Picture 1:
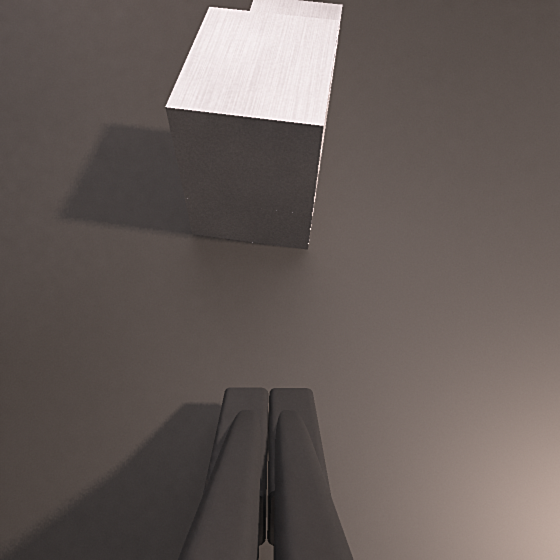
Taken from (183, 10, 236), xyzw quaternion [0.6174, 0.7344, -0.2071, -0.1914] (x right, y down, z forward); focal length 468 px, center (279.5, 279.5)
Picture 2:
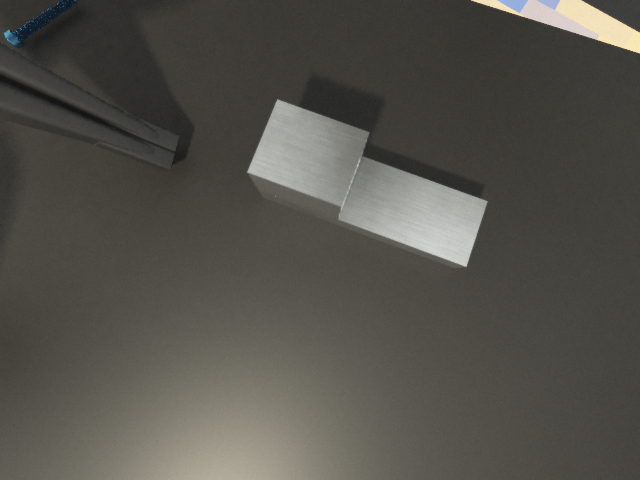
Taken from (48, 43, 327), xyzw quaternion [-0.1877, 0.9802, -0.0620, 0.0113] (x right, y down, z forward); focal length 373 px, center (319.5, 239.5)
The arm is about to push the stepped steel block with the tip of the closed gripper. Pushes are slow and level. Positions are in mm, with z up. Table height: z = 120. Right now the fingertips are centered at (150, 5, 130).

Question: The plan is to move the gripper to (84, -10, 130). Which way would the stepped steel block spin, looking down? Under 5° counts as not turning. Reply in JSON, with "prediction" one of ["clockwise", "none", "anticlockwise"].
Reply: {"prediction": "none"}
